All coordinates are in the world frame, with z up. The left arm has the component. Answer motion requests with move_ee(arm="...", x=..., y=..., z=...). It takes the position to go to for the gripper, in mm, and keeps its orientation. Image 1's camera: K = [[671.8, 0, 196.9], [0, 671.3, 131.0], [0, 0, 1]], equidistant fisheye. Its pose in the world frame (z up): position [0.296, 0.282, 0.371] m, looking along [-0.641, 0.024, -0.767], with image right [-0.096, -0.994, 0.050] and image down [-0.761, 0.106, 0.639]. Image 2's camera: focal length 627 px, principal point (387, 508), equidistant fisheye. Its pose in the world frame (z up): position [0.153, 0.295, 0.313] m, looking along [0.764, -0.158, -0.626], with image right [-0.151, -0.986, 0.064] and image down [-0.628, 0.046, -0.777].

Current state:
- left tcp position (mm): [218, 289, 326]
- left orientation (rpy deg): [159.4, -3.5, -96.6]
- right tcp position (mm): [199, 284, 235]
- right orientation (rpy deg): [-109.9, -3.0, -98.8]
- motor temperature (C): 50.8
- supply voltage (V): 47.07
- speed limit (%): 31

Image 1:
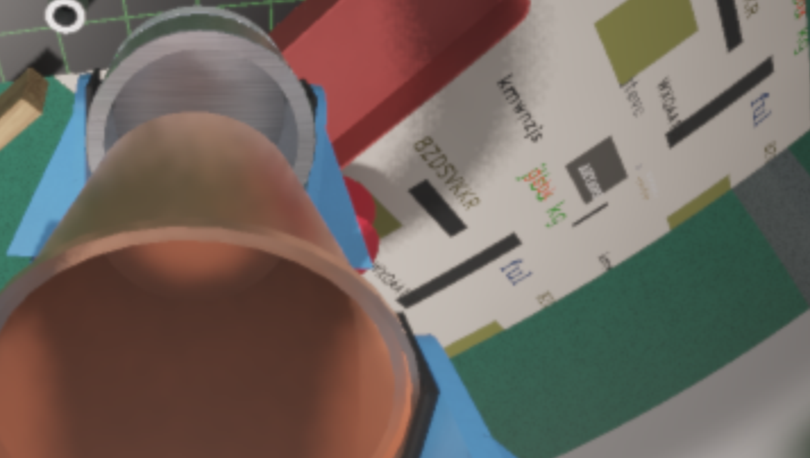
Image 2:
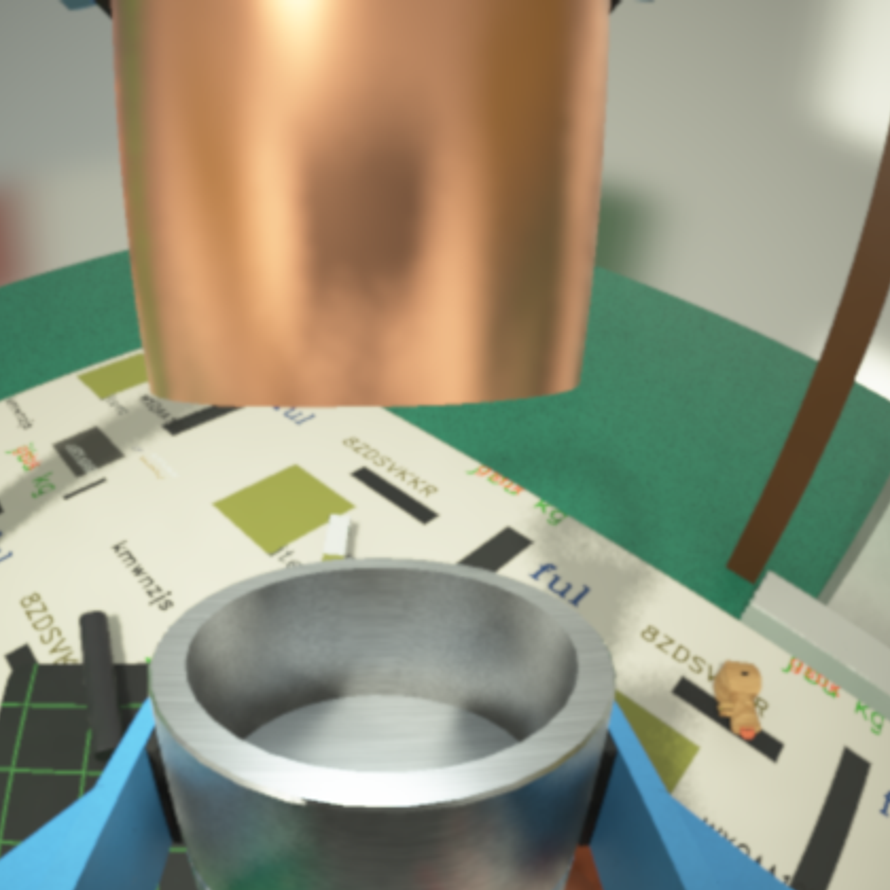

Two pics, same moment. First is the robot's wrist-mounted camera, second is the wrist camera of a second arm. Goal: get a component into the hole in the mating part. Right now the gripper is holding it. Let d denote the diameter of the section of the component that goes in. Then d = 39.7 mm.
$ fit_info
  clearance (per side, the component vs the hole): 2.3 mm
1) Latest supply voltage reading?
47.07 V
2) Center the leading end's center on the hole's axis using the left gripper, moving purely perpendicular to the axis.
move_ee(arm="left", x=220, y=287, z=325)
